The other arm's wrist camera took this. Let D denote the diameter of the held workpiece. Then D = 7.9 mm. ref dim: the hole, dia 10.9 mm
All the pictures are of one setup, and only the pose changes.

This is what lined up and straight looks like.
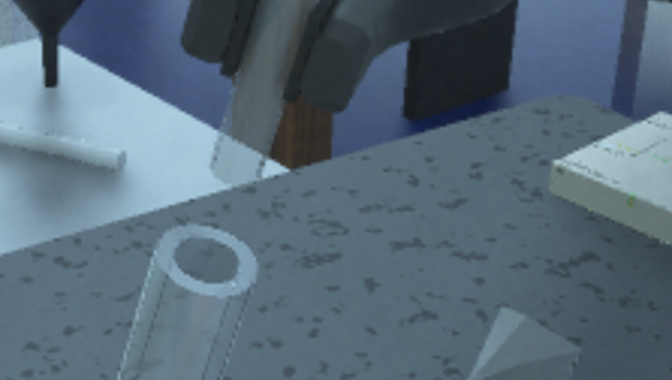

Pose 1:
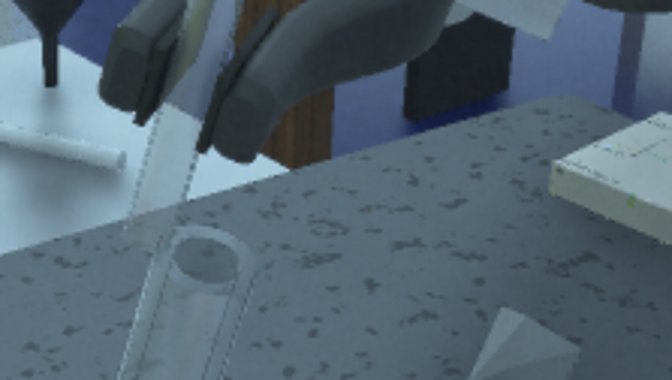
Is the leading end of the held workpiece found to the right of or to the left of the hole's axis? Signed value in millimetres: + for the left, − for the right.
+9.8
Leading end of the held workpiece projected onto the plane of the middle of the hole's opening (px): [145, 246]

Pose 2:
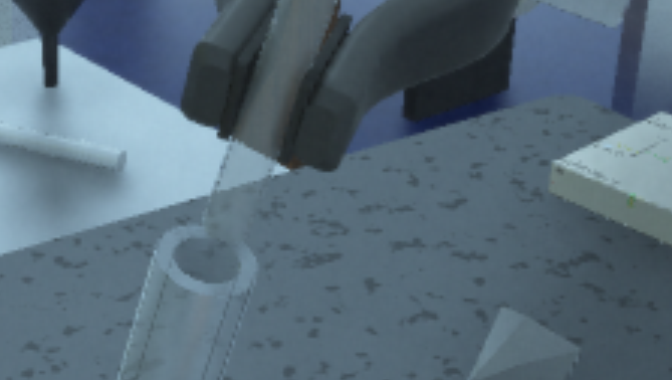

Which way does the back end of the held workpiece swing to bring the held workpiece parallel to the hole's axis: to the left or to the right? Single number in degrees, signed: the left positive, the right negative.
+2.0

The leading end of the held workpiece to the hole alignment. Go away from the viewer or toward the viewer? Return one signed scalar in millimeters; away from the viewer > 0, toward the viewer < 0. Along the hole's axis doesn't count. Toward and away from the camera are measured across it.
-7.1

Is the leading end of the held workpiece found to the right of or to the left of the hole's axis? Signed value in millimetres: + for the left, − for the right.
-1.2
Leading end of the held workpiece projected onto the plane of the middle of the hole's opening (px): [222, 235]

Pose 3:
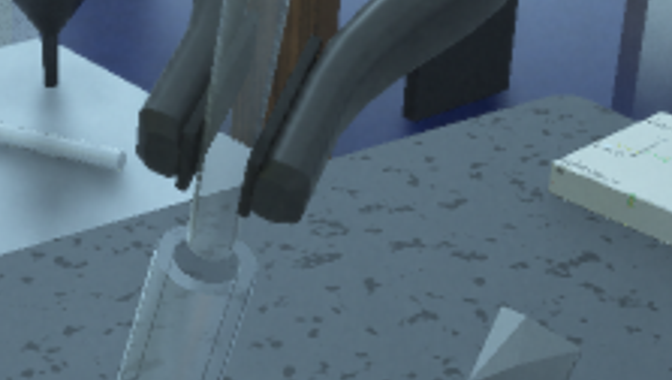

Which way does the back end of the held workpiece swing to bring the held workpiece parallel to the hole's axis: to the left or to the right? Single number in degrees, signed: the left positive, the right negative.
-3.5

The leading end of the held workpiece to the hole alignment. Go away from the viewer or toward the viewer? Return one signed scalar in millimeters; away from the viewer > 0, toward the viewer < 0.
-0.1

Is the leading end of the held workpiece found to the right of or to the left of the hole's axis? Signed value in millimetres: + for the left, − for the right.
+0.2
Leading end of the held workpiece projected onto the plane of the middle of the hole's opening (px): [205, 259]

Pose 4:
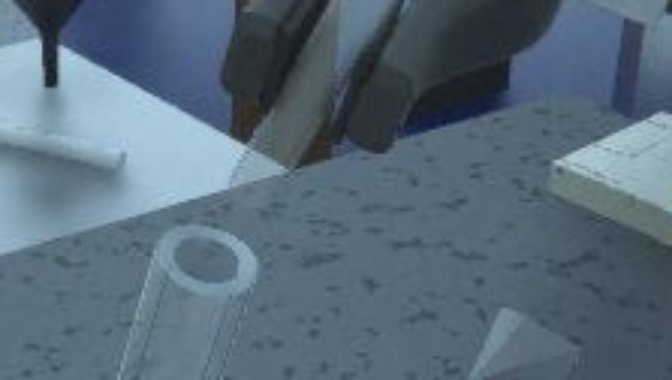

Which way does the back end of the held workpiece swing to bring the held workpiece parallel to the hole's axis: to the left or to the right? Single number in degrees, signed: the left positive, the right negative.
+10.1

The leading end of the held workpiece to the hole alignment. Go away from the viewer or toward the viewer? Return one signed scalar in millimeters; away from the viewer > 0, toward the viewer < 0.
-6.1

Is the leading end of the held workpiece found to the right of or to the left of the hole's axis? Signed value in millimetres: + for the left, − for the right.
-3.2
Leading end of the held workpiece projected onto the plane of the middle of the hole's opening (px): [233, 242]

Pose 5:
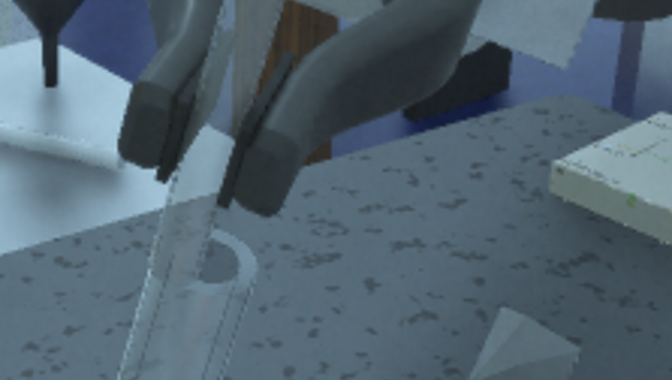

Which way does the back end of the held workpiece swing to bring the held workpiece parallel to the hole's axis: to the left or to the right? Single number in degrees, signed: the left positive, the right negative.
0.0

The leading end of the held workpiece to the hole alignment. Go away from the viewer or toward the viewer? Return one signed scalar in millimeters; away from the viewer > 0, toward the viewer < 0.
+4.5

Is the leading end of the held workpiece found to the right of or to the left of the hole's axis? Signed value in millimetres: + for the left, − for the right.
+4.6
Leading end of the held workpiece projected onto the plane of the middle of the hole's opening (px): [173, 268]

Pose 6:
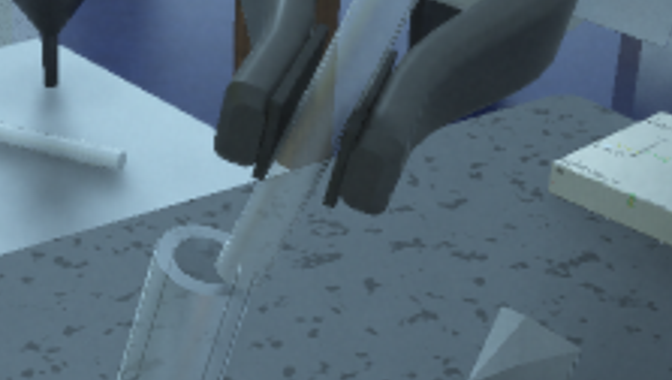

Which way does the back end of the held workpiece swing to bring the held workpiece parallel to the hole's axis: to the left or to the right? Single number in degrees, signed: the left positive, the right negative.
+8.6

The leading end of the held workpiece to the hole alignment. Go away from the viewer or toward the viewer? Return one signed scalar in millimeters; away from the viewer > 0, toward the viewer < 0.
+3.9

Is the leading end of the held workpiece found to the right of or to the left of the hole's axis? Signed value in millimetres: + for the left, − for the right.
-5.4
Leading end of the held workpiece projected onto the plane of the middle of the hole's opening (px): [235, 285]

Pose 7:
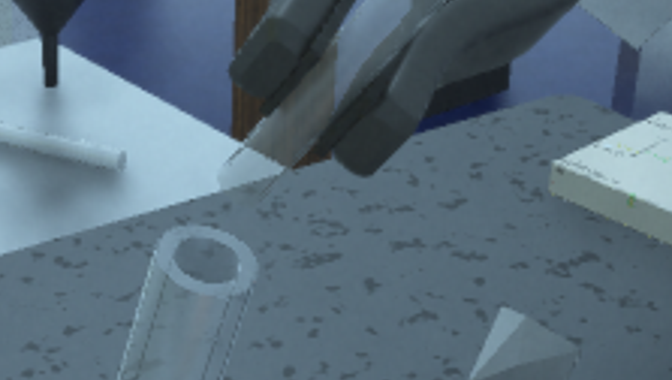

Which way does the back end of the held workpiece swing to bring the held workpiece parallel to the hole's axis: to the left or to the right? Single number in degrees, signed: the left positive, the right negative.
+17.4

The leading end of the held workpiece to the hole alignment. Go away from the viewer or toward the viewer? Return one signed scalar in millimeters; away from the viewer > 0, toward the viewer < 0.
-1.0

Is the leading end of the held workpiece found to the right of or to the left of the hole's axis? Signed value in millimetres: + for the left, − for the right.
-1.4
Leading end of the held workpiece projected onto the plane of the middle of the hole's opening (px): [216, 258]
